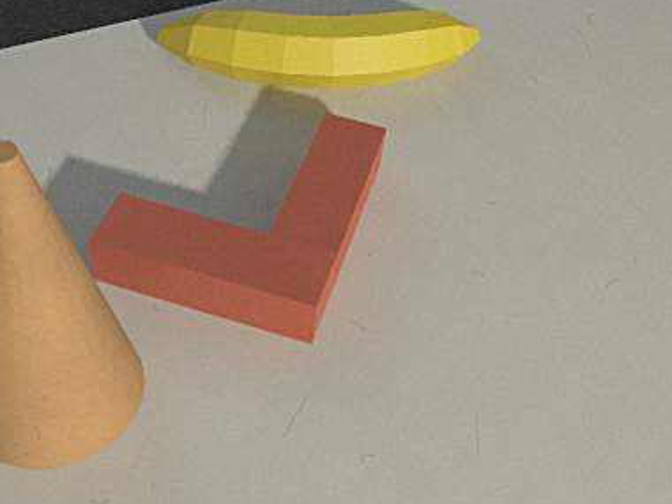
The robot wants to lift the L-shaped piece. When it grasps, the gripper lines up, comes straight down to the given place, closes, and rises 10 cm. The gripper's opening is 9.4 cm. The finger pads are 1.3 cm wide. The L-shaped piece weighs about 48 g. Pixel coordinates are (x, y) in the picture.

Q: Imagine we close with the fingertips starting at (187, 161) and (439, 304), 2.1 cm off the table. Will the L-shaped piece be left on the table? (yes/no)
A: yes
